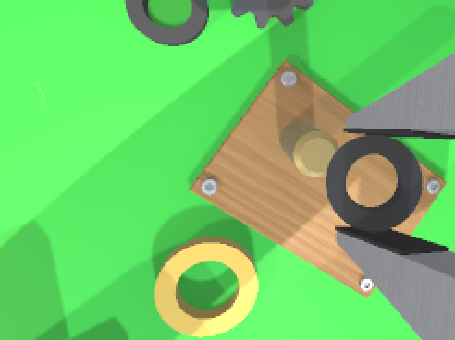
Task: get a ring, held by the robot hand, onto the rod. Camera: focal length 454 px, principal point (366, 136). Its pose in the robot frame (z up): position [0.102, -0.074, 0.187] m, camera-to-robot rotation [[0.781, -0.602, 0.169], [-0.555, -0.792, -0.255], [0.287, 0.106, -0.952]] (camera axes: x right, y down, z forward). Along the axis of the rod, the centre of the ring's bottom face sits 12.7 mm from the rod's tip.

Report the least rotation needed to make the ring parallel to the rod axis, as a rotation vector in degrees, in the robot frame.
[13, 5, 0]
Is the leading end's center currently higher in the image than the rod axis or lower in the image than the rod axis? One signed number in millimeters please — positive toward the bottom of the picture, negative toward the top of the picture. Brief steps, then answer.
Leading end at (370, 180), rod at (318, 155)
Gap along the axis ≈ 12.7 mm
Pushed straight on, it lands at (359, 172)
Its miss has a component of 19.2 px toward the bottom of the picture
Scale that way ≈ 3.09 px/mm
Offset = 19.2 / 3.09 = 6.2 mm
=> +6.2
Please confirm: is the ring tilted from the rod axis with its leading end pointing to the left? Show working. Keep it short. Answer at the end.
Leading end at (370, 180)
10 mm back along its center line: (374, 182)
If it were straight, that would be at (381, 187)
The difference has a component of 6.8 px to the left
At about 3.45 px/mm, that's 6.8 / 3.45 = 2.0 mm
Its tail end leans asin(2.0 / 10) = 12° that way, so its leading end points to the right
=> no
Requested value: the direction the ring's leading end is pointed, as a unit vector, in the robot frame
[0.08, -0.22, -0.97]
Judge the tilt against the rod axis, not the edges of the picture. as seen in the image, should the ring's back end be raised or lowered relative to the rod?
it should be lowered.
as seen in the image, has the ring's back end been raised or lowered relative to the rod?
it's been raised.
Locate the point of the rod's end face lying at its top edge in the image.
(318, 137)
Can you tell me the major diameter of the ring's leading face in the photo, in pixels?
90
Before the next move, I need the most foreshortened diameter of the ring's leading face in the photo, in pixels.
89
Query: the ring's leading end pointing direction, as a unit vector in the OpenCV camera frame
[-0.09, 0.02, 1.00]
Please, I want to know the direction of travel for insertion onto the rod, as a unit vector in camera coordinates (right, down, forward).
[-0.29, -0.11, 0.95]
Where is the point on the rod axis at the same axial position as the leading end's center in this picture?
(326, 161)
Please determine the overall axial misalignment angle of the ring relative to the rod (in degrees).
14
